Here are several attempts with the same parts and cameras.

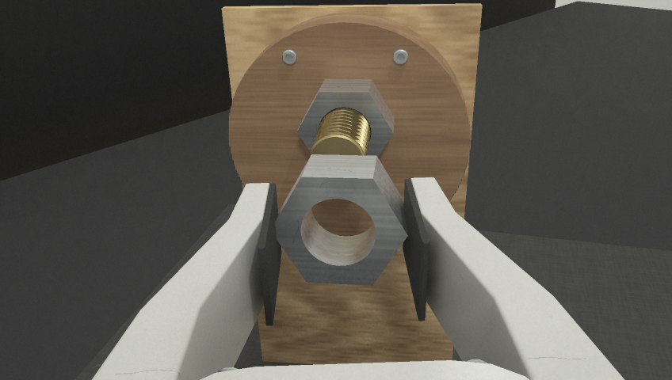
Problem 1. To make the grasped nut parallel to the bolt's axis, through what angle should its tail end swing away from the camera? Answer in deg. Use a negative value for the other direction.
3

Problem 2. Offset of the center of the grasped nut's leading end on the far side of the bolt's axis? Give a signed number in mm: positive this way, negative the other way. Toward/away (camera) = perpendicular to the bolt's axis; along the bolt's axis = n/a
-1

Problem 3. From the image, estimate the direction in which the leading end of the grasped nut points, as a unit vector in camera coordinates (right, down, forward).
[0.13, -0.41, 0.90]

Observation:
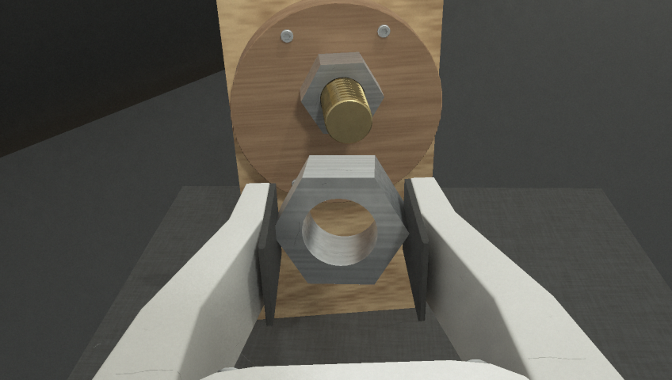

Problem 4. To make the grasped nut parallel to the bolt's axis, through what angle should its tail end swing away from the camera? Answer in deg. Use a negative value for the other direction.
7

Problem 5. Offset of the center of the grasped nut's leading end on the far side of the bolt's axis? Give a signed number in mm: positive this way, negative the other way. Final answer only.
-5

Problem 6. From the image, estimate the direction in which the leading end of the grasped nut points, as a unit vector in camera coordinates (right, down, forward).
[0.08, -0.41, 0.91]

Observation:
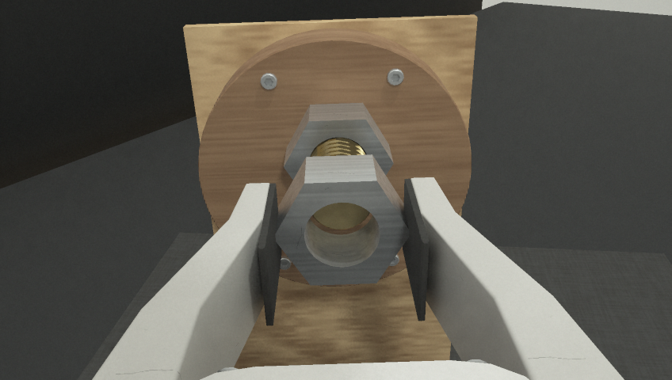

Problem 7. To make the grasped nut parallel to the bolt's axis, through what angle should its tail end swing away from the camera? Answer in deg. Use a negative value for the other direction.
0

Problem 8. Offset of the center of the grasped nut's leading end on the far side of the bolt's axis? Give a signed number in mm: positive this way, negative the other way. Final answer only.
0

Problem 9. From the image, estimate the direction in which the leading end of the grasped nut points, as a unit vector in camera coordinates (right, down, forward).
[-0.01, -0.46, 0.89]

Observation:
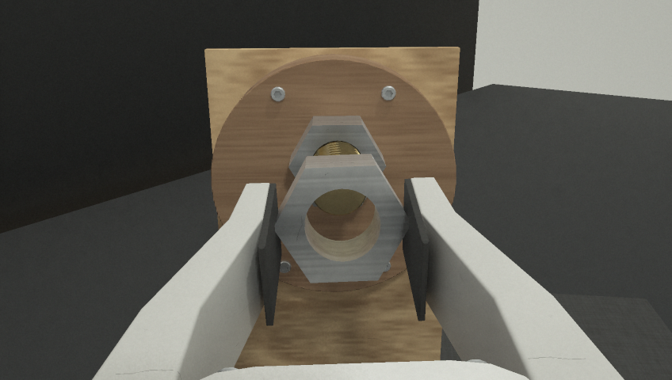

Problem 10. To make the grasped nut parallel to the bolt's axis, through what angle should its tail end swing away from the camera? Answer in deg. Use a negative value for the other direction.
5

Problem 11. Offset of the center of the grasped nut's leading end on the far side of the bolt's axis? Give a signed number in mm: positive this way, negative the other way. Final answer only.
-2

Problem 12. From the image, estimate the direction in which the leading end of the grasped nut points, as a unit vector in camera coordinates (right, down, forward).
[-0.02, -0.25, 0.97]

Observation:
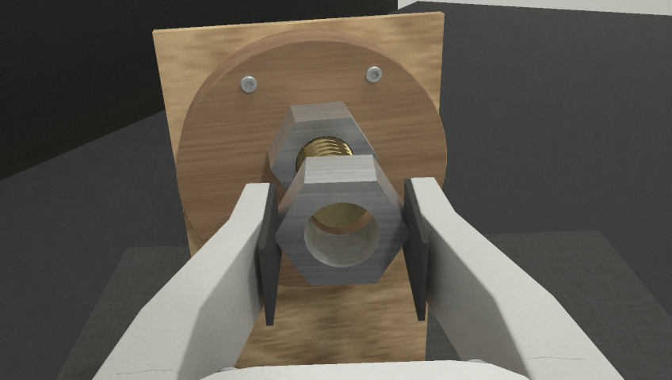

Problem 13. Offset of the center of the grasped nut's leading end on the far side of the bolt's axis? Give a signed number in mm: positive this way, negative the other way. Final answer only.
0

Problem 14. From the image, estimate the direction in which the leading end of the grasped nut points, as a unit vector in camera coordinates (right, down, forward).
[-0.01, -0.46, 0.89]
